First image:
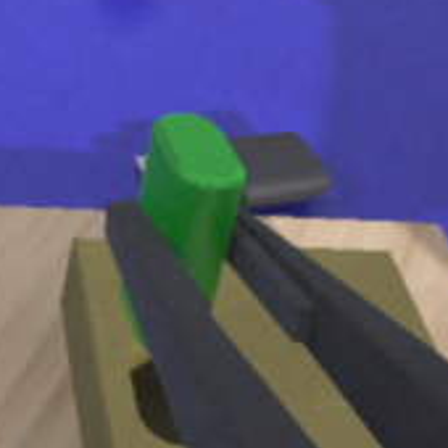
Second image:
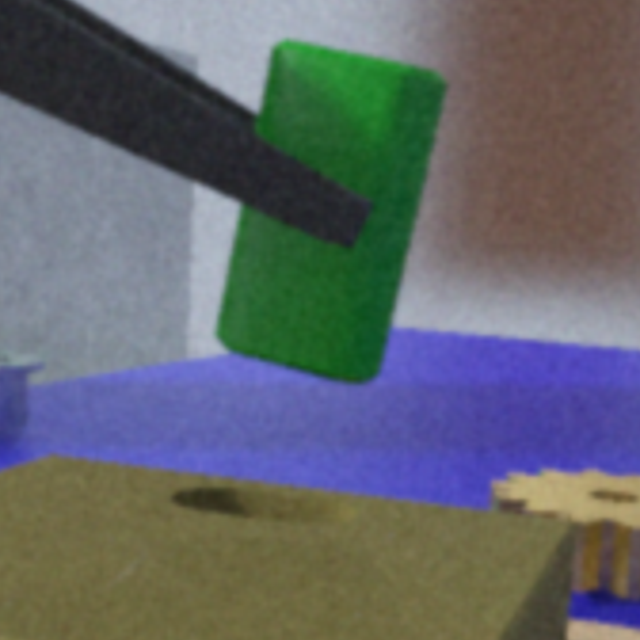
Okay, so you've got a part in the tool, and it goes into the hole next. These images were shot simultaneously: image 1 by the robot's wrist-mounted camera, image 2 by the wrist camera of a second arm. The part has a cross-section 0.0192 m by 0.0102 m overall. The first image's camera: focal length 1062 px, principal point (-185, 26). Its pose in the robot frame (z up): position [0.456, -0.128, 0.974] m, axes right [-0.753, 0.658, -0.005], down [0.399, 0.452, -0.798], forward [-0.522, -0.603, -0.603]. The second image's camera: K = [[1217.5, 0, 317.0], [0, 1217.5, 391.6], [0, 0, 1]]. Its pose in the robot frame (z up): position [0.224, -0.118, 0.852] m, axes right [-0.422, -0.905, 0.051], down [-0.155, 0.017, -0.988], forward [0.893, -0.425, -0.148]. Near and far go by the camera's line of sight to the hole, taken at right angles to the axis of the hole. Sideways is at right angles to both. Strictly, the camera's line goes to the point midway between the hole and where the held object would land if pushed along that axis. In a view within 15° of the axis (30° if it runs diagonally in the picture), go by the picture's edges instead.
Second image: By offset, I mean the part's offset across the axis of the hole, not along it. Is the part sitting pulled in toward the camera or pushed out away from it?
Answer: Pushed out away from the camera, 4 mm.
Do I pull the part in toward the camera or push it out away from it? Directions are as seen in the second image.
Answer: Pull it in toward the camera, 4 mm.
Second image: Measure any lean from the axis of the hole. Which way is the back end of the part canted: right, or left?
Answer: It's canted right.
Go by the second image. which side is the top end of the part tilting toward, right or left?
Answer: right
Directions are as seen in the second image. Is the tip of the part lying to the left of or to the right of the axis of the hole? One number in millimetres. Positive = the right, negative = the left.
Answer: 3
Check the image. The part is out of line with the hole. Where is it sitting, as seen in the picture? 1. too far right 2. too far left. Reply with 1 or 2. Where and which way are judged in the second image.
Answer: 1
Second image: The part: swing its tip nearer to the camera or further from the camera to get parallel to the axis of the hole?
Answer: nearer
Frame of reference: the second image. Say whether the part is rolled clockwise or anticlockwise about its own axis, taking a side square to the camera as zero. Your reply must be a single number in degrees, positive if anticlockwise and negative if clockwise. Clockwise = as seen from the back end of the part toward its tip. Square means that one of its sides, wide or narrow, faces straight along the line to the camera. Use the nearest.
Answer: -16
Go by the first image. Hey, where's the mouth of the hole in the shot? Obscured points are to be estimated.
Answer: (169, 387)
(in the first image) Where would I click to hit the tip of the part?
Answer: (158, 321)
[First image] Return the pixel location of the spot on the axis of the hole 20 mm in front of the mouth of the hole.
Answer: (194, 311)
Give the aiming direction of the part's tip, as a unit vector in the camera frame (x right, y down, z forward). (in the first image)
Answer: [-0.03, 0.89, 0.45]
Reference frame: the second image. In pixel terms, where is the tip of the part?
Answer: (294, 363)
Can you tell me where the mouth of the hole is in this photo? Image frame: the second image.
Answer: (263, 504)
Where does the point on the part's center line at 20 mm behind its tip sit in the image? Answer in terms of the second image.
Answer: (333, 183)
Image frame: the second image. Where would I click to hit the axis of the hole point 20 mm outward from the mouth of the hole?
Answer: (271, 322)
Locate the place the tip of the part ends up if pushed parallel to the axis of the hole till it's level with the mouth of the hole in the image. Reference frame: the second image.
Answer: (288, 498)
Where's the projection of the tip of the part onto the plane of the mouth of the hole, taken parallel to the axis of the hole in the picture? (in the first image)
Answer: (141, 379)
